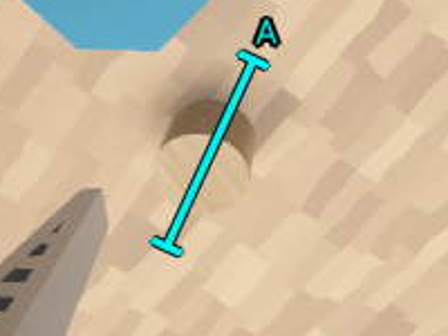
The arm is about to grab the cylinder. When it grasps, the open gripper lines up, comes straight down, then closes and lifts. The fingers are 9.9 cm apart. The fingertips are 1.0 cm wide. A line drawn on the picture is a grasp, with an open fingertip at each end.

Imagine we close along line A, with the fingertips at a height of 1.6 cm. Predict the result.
It's held firmly, and lifts cleanly.
